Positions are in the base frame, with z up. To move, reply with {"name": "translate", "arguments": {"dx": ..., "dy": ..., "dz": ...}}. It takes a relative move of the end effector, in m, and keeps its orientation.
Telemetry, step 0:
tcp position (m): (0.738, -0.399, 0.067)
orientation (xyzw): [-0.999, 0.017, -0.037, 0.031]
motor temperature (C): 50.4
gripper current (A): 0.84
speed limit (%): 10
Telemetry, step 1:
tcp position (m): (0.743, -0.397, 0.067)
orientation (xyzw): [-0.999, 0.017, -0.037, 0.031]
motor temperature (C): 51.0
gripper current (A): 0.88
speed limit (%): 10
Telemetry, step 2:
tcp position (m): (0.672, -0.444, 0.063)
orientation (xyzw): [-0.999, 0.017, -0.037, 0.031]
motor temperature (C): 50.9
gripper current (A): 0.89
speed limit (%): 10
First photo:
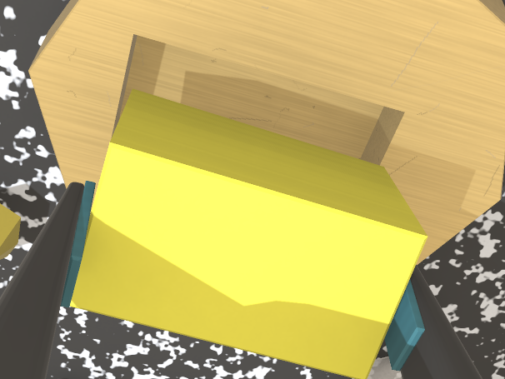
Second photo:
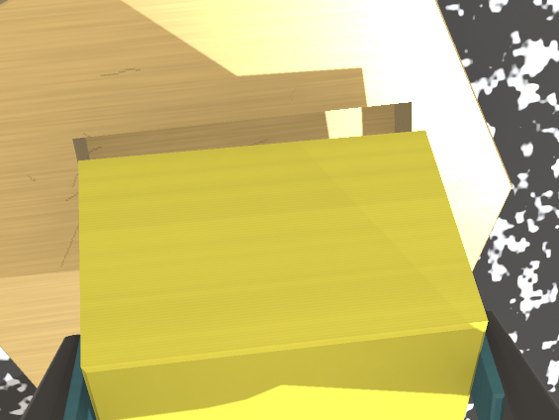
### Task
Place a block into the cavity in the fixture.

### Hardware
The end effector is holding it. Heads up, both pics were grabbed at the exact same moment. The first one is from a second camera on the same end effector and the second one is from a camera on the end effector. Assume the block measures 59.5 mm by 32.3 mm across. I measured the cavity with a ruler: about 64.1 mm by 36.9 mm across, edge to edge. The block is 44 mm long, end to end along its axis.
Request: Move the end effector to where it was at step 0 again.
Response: {"name": "translate", "arguments": {"dx": 0.066, "dy": 0.045, "dz": 0.004}}
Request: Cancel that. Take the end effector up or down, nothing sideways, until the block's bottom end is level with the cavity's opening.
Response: {"name": "translate", "arguments": {"dx": 0.000, "dy": 0.000, "dz": -0.013}}
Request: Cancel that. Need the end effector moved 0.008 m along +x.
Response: {"name": "translate", "arguments": {"dx": 0.008, "dy": 0.000, "dz": 0.000}}
